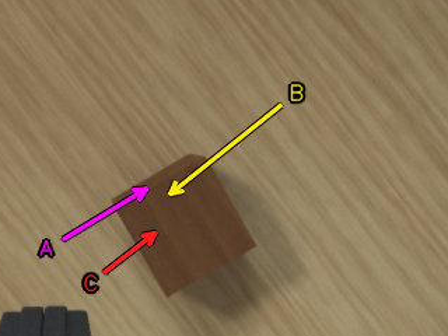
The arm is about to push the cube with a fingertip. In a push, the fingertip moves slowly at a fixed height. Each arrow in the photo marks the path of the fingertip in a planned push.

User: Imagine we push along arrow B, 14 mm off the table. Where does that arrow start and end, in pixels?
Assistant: From [280, 105] to [170, 193]

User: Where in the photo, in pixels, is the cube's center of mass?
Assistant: [179, 221]

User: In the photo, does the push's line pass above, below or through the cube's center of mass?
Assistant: Above it

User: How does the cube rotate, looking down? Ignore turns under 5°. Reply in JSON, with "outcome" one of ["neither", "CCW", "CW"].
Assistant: {"outcome": "CCW"}
